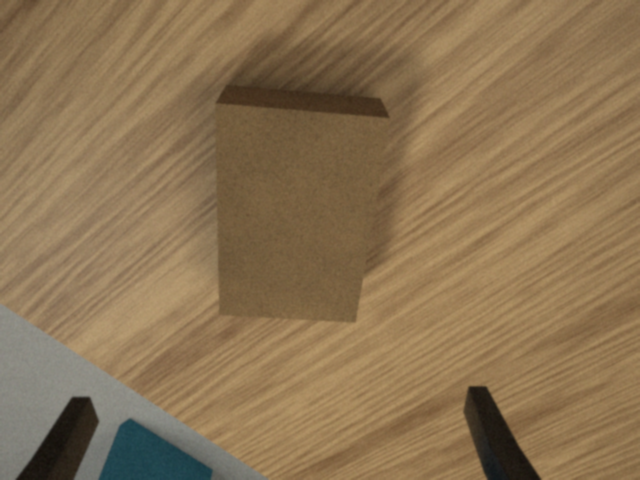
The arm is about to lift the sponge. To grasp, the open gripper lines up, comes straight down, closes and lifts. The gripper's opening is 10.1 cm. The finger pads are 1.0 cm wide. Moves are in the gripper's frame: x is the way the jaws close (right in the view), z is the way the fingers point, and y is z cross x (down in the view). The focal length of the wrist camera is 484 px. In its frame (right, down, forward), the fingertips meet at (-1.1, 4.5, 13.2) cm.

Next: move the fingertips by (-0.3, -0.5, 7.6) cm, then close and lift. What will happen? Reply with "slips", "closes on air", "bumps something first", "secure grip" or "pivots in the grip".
closes on air
